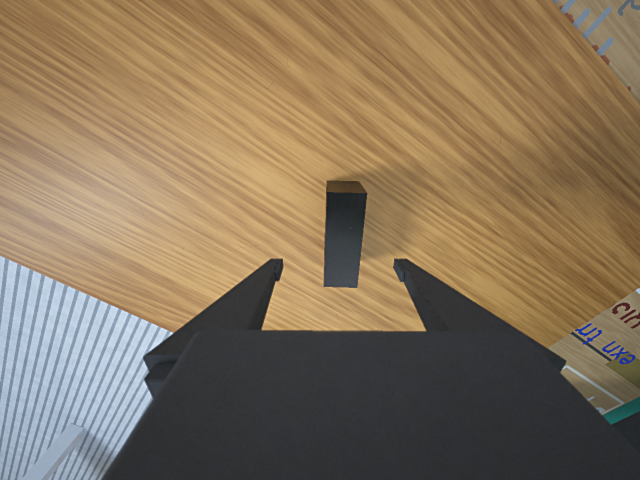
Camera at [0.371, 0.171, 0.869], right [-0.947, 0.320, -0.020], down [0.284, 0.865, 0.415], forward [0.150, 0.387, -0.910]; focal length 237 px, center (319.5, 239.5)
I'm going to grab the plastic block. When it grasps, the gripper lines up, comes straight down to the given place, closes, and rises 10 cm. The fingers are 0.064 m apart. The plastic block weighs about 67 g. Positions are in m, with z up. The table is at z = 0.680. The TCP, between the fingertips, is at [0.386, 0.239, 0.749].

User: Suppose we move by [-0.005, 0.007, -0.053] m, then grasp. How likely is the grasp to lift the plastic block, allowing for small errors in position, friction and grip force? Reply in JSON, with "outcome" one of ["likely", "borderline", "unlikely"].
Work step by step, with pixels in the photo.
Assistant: Open fingertips: [302, 235] and [383, 234]
Their height above the table: 0.016 m
Way in: clear.
The fingers overlap it by 0.024 m from their tips.
Width at the pads: 0.025 m
Once gripped, the pads press on it head-on.
Weight: about 67 g
Center of mass: [341, 233], 0.003 m horizontally from the middle of where it's gripped
The pads can hold that.
Answer: {"outcome": "likely"}
